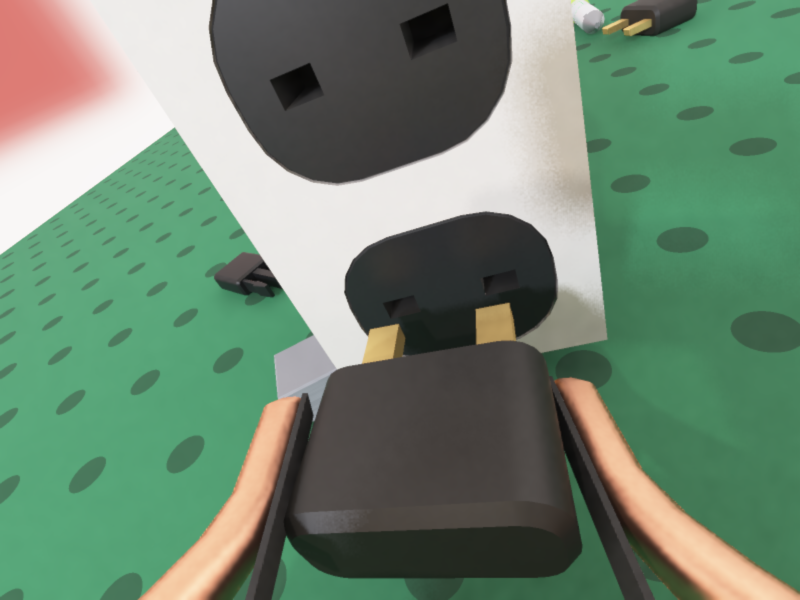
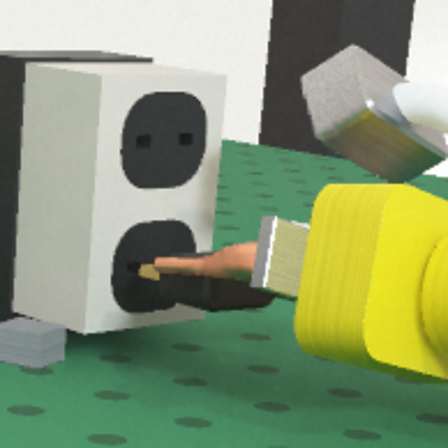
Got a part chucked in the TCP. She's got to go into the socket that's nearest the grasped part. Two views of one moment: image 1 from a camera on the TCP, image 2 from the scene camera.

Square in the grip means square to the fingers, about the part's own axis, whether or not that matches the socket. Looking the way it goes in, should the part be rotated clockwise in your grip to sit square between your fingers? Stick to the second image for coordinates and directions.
Yes
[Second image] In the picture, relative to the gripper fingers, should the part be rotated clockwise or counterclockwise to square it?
It should be rotated clockwise.
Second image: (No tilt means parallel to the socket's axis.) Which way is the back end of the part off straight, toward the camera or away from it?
Toward the camera, by 3°.
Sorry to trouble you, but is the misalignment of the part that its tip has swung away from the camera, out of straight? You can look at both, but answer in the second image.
Yes
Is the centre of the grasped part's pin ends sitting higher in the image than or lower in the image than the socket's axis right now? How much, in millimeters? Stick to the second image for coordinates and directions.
Higher, 0.8 mm
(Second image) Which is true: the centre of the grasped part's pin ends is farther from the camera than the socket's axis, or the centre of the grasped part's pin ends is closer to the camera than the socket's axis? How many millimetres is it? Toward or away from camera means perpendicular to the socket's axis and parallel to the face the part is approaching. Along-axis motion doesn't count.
Closer, 2.3 mm
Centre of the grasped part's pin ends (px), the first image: (439, 322)
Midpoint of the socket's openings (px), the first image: (449, 295)
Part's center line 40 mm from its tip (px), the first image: (424, 530)
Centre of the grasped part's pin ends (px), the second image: (167, 268)
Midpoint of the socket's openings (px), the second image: (154, 266)
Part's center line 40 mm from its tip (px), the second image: (238, 285)
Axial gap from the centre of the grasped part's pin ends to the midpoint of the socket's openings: 9.4 mm
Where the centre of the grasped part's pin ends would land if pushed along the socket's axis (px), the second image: (151, 263)
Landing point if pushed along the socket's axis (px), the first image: (438, 293)
